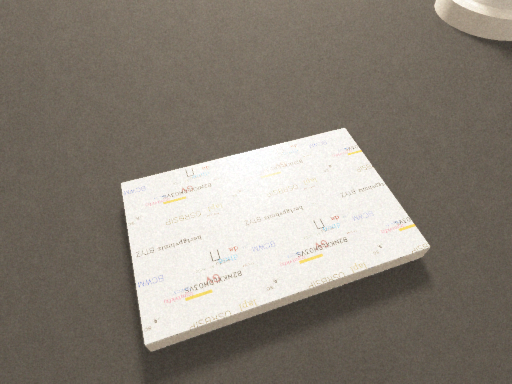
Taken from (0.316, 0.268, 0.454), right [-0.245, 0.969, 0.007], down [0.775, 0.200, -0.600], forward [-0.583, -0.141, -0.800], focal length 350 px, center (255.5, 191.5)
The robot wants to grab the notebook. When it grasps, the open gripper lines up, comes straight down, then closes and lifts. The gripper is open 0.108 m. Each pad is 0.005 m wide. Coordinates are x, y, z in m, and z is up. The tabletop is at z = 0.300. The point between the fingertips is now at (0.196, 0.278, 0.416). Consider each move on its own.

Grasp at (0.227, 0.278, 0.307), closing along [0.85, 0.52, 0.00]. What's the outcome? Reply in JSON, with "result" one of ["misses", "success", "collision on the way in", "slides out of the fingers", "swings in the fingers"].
{"result": "collision on the way in"}

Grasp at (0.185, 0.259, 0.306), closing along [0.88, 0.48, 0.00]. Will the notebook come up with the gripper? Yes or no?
No

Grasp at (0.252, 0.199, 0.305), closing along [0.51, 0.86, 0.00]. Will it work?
No.

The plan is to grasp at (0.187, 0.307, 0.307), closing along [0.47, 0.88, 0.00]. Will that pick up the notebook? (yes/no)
no

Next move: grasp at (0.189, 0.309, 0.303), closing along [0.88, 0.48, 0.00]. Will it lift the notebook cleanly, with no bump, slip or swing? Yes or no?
No

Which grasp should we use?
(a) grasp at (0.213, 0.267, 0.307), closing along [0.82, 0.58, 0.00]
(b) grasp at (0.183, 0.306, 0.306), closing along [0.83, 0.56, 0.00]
(a)

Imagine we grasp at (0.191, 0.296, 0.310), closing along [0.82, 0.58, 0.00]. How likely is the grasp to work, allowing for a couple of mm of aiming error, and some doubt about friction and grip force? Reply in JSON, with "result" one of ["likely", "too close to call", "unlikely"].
{"result": "too close to call"}
